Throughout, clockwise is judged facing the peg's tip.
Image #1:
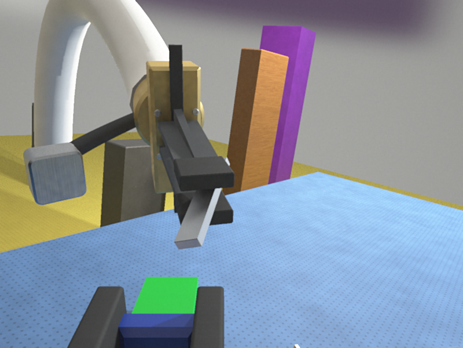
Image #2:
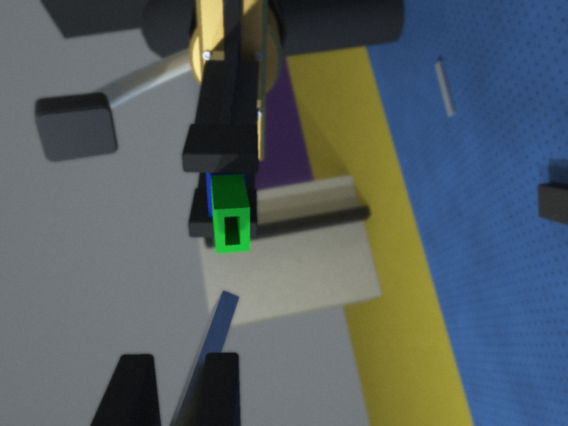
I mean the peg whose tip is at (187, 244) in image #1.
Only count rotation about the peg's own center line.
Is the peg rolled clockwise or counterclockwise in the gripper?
counterclockwise
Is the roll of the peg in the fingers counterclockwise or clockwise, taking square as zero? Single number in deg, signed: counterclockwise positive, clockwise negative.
20.3
